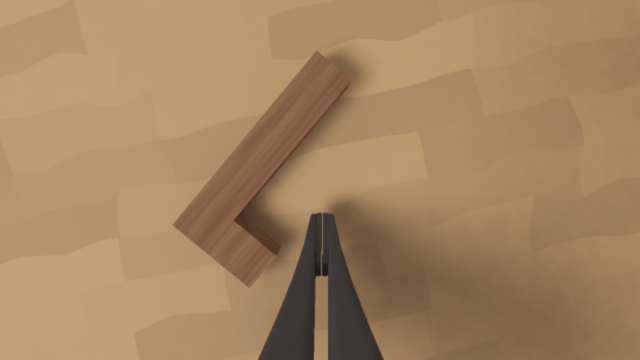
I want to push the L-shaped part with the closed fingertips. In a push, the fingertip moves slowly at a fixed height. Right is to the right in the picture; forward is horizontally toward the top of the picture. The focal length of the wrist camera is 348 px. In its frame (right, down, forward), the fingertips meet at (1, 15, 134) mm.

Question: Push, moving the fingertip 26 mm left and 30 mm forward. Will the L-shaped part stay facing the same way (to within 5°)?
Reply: No
